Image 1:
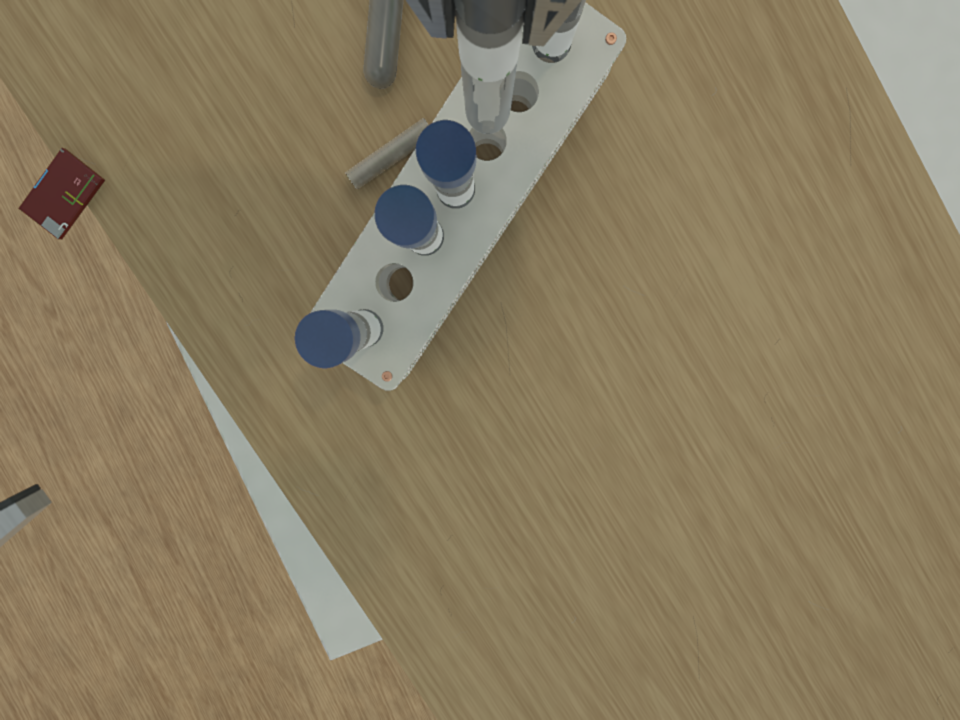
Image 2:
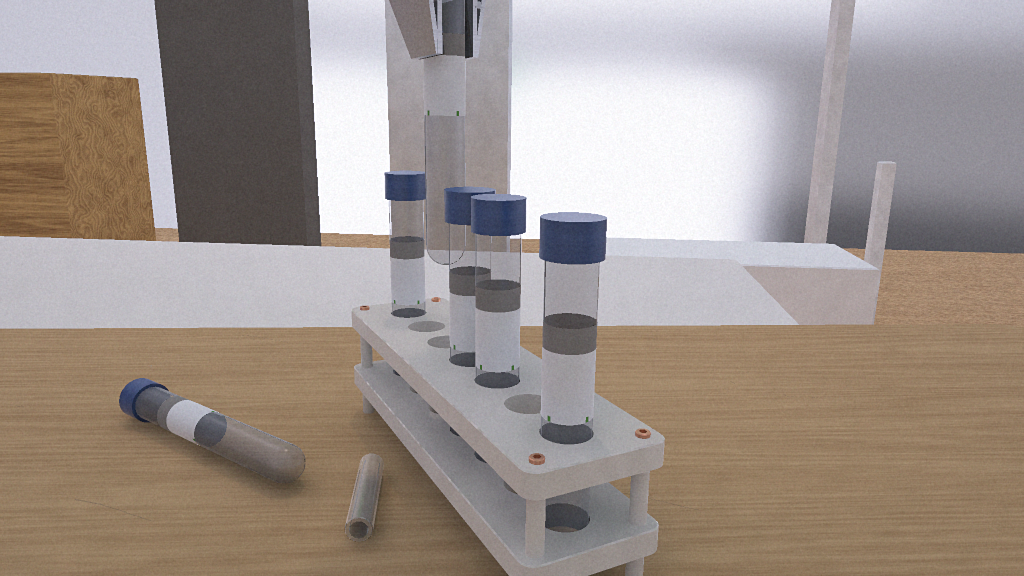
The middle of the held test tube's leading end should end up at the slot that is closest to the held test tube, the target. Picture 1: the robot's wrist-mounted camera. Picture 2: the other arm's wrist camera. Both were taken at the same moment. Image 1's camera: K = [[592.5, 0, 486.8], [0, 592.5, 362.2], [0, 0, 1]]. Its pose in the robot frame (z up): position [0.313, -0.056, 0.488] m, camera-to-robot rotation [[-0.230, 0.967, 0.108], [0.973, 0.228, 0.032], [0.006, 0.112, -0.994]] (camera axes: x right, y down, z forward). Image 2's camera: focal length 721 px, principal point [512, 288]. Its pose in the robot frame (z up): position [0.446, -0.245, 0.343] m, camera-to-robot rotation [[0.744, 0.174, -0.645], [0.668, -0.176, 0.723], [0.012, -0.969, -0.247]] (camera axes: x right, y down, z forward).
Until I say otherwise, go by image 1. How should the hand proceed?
It's lined up and straight, so slide it straight in.
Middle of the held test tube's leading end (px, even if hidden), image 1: [487, 116]
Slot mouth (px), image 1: [487, 140]
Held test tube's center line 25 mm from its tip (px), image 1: [488, 90]
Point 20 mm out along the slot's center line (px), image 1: [487, 125]
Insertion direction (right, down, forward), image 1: [-0.01, -0.11, 0.99]
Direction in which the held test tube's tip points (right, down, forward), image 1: [-0.01, -0.12, 0.99]
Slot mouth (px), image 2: [447, 341]
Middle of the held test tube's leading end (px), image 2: [445, 264]
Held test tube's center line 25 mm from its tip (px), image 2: [445, 196]
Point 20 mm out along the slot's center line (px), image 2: [446, 290]
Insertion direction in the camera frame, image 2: [-0.01, 0.97, 0.25]
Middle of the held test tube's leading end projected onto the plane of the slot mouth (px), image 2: [446, 341]
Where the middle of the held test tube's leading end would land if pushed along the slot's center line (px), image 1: [487, 140]
